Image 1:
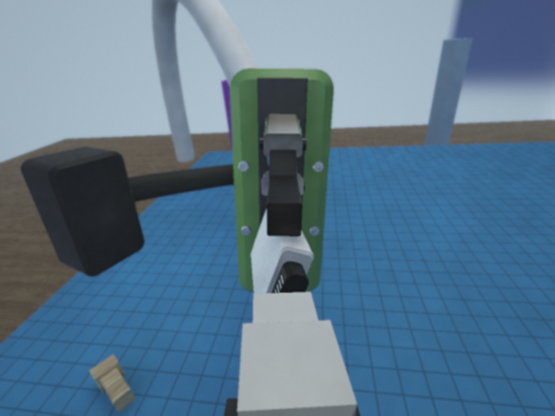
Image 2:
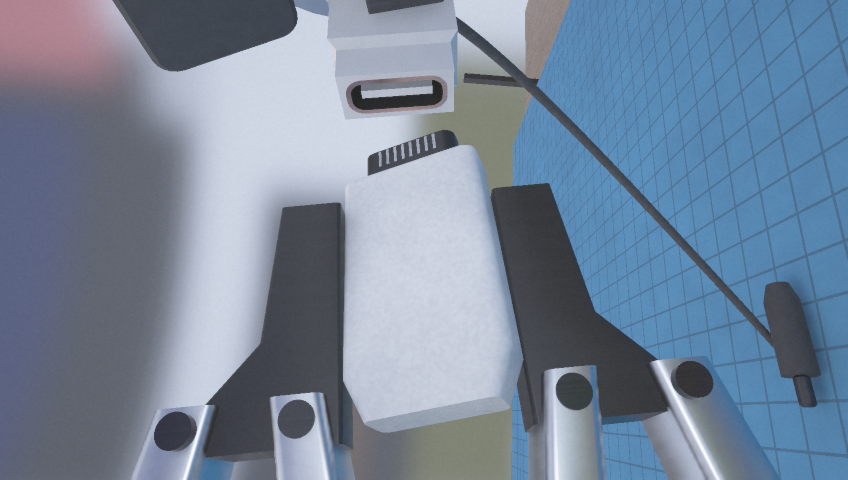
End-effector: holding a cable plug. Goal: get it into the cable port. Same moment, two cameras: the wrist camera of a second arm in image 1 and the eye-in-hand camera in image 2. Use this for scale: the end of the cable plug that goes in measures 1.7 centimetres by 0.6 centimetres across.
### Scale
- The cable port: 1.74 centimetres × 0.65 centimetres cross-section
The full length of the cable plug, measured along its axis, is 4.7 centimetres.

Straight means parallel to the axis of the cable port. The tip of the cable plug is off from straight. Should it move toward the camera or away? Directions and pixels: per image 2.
toward

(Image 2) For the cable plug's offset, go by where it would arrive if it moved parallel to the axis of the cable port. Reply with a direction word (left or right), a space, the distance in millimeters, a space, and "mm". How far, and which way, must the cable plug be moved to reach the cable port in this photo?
left 2.2 mm

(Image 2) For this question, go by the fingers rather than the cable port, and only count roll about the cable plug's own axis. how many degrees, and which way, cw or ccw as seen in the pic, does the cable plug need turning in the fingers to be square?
19° cw

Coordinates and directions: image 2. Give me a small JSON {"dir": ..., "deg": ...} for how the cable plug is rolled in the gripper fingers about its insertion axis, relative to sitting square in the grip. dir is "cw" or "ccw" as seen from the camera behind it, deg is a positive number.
{"dir": "ccw", "deg": 19}

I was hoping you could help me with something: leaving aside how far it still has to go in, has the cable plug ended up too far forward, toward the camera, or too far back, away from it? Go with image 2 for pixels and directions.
back

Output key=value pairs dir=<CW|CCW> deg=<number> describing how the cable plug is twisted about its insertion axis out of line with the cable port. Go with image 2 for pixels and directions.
dir=CCW deg=19

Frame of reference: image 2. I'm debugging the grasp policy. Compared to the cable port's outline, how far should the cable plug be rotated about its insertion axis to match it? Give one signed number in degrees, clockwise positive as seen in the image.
19°
